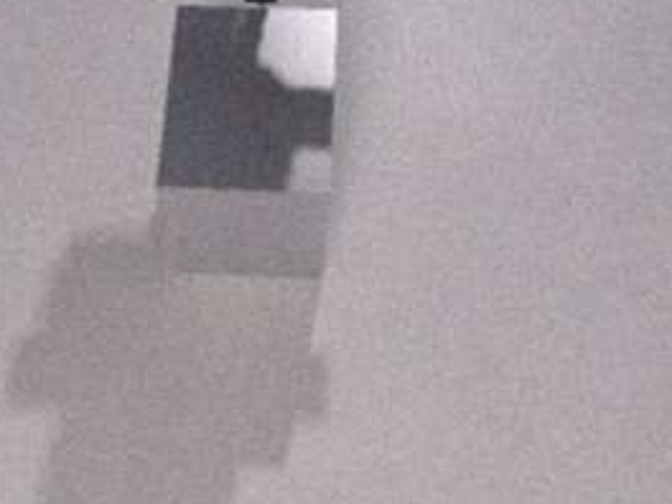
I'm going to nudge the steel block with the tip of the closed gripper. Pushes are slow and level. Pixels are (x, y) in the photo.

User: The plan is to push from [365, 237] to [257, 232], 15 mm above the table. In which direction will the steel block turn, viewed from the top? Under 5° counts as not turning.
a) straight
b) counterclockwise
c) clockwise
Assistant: c
